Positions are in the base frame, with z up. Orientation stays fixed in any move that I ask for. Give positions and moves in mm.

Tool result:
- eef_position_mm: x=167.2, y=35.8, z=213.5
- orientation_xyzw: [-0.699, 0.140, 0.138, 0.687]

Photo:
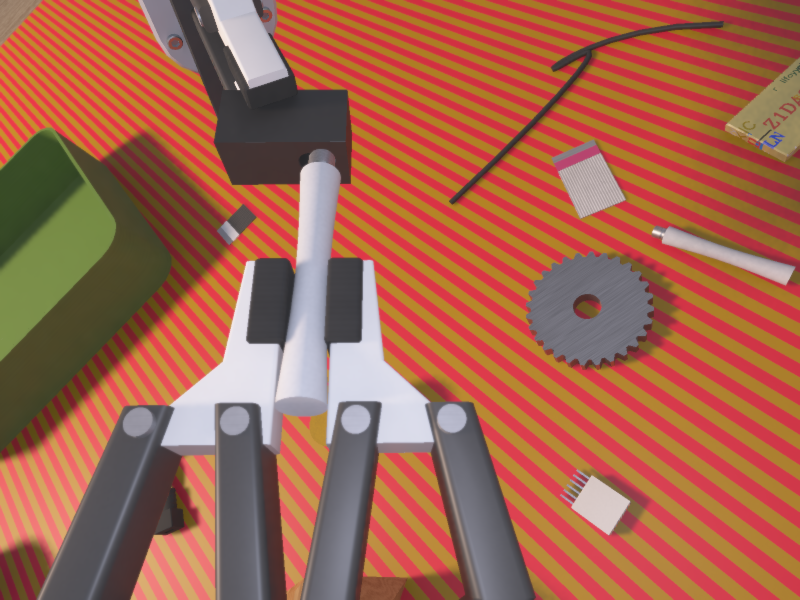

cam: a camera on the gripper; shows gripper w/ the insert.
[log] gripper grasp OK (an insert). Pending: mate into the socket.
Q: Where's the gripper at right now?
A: x=167.2, y=35.8, z=213.5
